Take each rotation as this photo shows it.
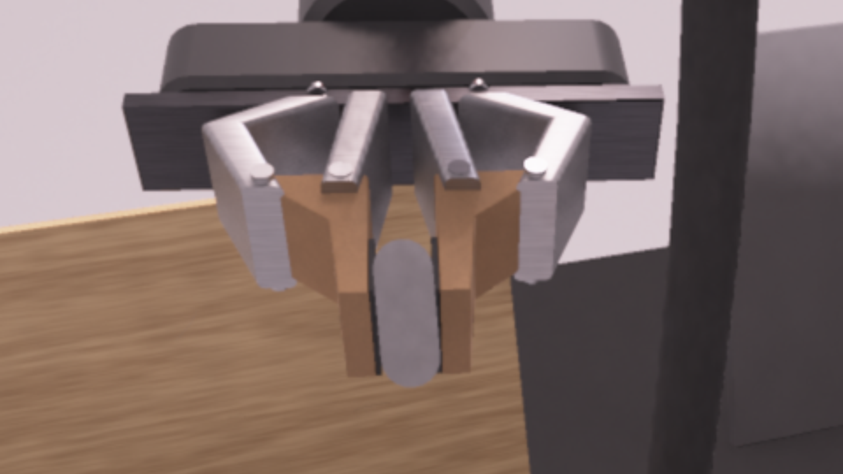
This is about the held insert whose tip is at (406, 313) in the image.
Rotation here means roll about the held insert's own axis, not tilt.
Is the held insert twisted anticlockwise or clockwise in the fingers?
anticlockwise
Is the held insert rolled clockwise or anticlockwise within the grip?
anticlockwise
